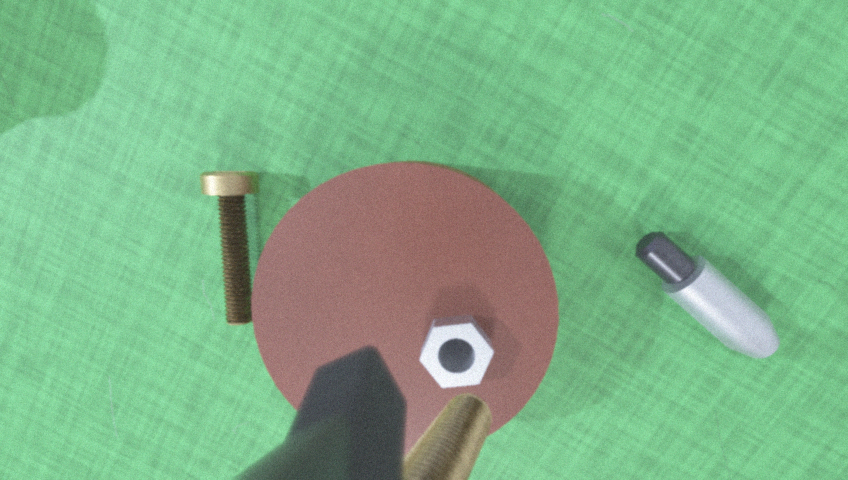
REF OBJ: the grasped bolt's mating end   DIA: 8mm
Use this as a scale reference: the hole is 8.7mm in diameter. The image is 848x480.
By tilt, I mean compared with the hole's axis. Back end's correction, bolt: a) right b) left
a
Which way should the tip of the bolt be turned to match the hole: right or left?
Left
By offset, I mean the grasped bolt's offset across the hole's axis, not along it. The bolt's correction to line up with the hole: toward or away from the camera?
Away
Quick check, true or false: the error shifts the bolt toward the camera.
True
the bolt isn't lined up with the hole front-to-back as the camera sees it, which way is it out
forward, toward the camera
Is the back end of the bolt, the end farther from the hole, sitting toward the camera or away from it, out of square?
Toward the camera
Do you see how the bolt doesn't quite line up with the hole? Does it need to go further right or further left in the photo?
It needs to go further left.
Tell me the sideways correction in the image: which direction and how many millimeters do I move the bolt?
Left, 2.0 mm
